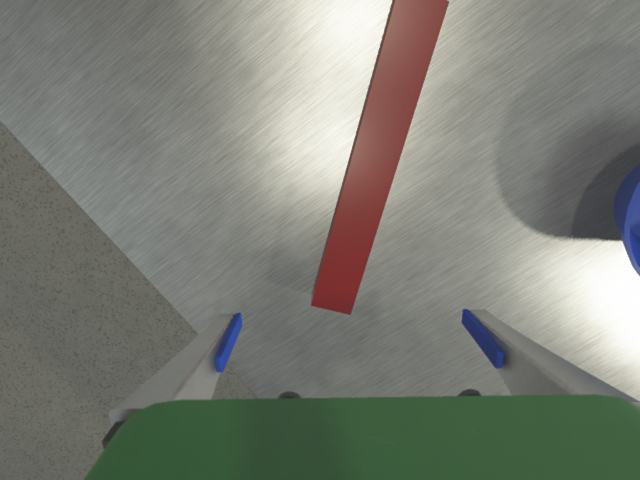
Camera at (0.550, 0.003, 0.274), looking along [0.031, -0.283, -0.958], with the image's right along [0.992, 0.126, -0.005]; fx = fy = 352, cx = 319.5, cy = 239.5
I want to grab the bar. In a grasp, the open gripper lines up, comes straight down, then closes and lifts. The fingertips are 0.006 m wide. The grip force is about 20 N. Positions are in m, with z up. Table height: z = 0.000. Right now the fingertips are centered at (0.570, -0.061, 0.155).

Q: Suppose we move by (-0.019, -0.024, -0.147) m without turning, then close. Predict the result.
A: A finger hits the bar on the way in.

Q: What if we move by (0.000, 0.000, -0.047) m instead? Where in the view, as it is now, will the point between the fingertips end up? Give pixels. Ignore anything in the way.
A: (343, 271)

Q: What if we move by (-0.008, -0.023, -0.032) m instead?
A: (322, 324)

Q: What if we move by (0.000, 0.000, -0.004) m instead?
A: (350, 312)

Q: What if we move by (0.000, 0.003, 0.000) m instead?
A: (352, 309)

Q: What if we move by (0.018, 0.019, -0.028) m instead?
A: (393, 252)

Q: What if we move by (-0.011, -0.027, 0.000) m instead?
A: (315, 373)

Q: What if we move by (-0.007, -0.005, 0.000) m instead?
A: (332, 326)
